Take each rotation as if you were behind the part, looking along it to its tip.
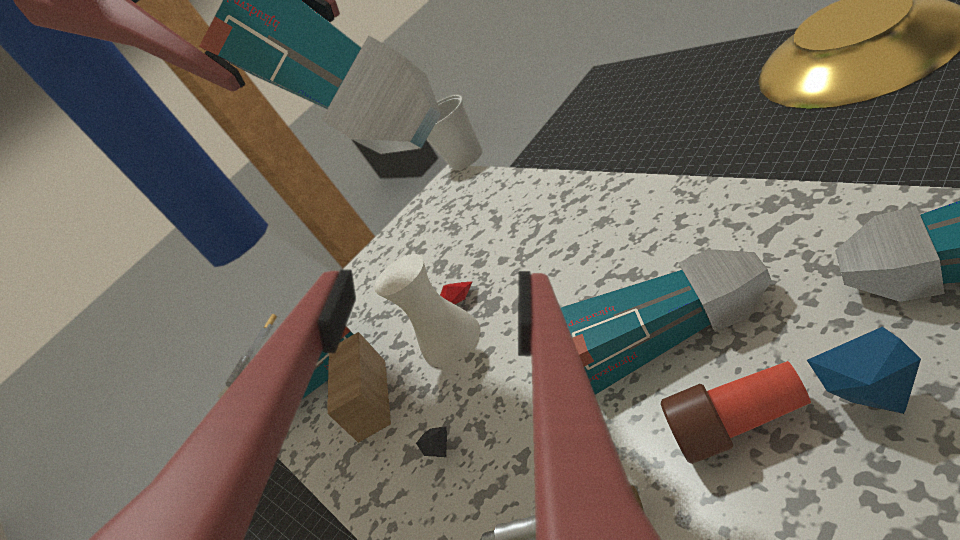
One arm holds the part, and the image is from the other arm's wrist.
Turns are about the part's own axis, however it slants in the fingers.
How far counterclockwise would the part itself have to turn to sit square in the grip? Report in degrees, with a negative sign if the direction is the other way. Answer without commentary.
29
